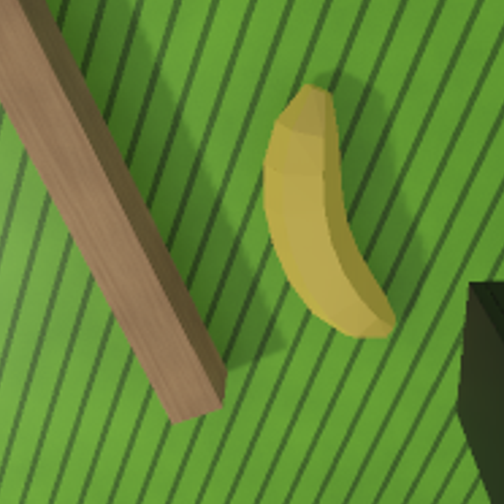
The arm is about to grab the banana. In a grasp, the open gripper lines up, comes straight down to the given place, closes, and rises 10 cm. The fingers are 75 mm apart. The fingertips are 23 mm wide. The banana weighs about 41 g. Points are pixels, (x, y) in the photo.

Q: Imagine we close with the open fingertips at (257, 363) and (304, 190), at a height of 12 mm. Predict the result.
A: A finger hits the banana on the way in.
